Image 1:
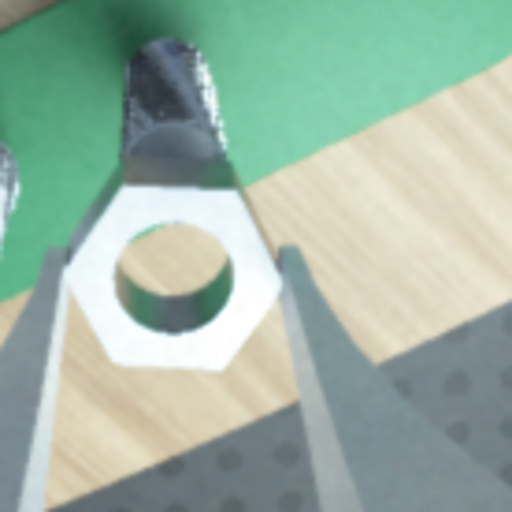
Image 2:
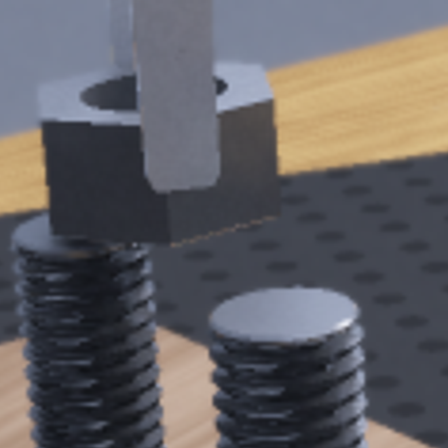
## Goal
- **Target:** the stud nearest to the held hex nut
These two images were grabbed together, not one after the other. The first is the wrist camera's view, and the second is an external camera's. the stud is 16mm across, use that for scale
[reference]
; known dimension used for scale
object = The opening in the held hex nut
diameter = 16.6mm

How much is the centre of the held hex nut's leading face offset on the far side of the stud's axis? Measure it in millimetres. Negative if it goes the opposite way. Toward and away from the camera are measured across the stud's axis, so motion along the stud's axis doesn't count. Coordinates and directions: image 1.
9.6

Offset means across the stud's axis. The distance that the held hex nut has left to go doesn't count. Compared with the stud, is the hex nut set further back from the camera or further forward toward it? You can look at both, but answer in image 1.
Further back
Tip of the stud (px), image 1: (173, 174)
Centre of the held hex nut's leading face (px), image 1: (172, 242)
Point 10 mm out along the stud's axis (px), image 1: (174, 198)
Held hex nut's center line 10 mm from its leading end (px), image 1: (173, 269)
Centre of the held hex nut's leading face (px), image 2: (162, 207)
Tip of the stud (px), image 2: (79, 227)
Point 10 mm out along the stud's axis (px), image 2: (71, 142)
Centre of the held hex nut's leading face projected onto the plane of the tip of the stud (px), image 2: (163, 219)
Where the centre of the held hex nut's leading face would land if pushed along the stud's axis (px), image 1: (171, 238)
